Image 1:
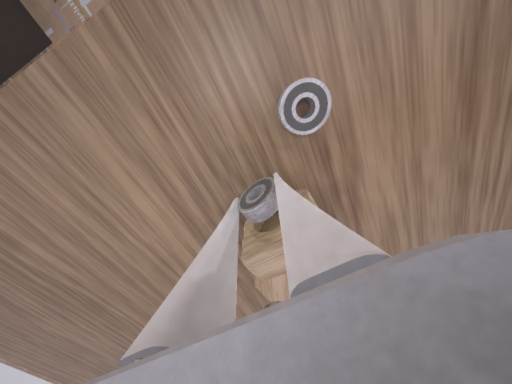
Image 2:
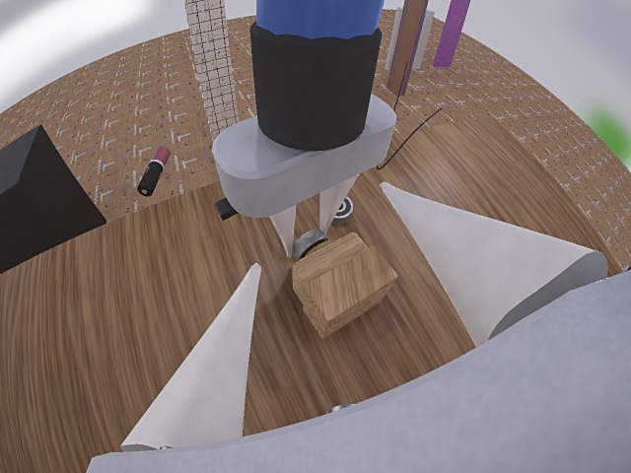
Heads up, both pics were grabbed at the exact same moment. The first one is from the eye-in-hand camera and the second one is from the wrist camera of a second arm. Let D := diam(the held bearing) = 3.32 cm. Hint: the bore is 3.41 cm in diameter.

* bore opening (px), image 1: [272, 214]
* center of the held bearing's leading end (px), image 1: [265, 204]
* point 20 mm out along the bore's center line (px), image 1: [257, 194]
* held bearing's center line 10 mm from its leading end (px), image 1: [256, 195]
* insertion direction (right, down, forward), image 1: [0.55, 0.75, 0.37]
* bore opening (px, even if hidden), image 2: [319, 255]
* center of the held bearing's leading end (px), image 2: [313, 250]
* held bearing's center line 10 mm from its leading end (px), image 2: [306, 242]
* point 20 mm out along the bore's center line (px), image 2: [307, 239]
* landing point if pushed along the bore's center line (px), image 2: [318, 257]
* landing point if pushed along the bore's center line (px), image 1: [271, 212]
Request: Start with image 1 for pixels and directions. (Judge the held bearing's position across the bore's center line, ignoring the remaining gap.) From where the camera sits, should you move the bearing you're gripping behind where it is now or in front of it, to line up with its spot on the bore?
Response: In front
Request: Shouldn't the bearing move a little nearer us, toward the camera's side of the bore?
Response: Yes
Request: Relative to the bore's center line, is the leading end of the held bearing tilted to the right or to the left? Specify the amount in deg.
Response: right, 6°
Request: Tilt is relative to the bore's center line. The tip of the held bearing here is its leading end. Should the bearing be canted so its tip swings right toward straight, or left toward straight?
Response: Left
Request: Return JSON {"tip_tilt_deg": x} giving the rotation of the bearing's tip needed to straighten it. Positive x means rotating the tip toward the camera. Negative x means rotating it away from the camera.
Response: {"tip_tilt_deg": 4}
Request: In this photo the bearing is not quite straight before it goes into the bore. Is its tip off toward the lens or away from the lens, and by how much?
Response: Away from the lens, 4°
